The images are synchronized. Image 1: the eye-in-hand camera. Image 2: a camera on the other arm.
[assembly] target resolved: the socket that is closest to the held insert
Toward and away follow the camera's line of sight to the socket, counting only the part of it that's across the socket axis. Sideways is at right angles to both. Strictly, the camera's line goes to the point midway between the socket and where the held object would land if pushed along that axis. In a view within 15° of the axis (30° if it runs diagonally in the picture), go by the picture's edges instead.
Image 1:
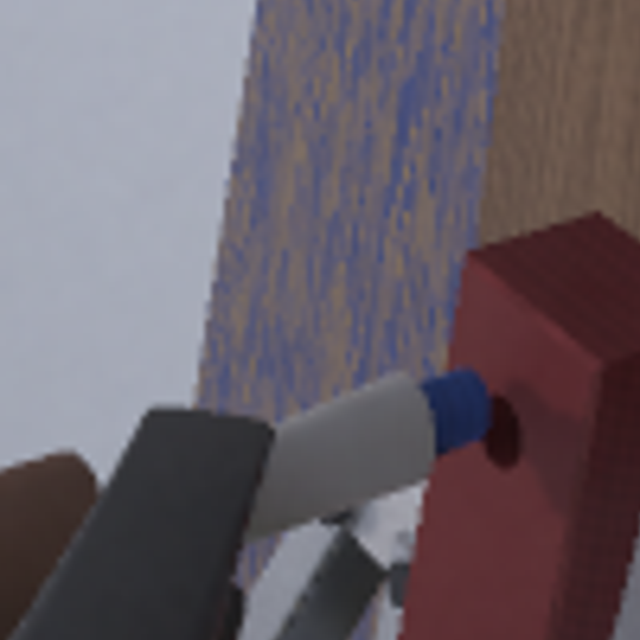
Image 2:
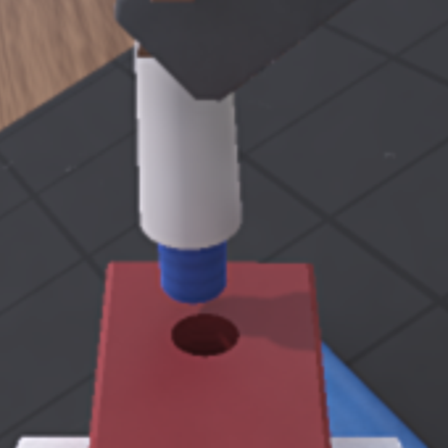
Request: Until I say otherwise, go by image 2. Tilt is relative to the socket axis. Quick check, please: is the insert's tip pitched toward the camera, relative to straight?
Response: No

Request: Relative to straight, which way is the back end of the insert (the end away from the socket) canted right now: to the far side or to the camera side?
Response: Camera side

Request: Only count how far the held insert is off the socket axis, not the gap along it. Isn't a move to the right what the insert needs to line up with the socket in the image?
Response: Yes

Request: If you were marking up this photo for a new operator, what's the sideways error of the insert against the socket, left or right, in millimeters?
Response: Left, 1.1 mm

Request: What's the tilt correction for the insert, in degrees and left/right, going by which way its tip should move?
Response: 2° left

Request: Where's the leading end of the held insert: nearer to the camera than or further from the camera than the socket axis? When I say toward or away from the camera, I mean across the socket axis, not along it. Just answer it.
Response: further

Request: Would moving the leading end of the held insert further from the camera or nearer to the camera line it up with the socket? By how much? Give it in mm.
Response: nearer, 3.7 mm
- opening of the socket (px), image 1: x=500, y=432
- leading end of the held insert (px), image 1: x=471, y=402
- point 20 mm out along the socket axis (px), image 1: x=342, y=496
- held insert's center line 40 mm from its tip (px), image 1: x=107, y=545
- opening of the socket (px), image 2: x=205, y=334
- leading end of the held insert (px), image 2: x=194, y=284
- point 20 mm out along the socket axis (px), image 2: x=204, y=166
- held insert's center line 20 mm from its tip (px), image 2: x=185, y=113
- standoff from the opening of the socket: 3.8 mm
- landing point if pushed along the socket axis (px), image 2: x=194, y=313
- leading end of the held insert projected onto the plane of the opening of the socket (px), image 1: x=499, y=391
